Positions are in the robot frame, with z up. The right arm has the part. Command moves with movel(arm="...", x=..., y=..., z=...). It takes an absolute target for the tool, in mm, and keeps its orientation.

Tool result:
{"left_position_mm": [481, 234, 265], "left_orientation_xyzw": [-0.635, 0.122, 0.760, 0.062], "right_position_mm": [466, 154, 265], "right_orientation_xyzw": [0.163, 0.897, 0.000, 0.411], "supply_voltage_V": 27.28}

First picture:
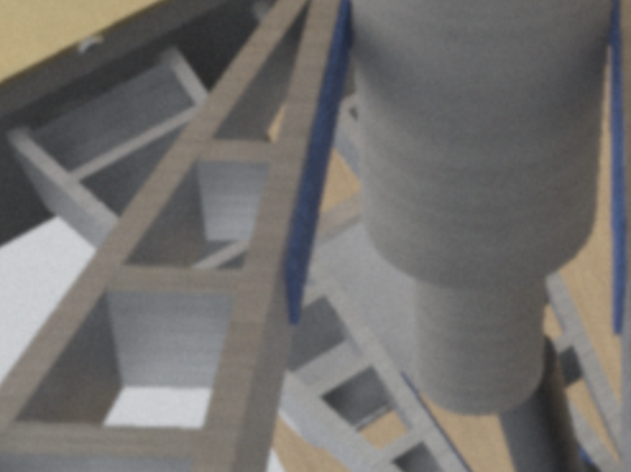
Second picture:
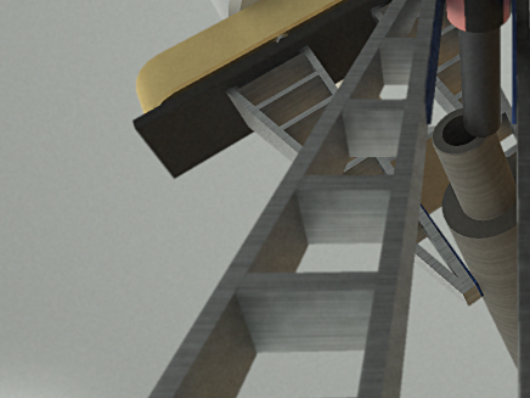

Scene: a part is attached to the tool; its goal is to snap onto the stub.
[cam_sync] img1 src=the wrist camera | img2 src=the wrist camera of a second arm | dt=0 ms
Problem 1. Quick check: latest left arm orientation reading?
[-0.635, 0.122, 0.760, 0.062]
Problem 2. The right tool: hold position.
movel(arm="right", x=466, y=154, z=265)
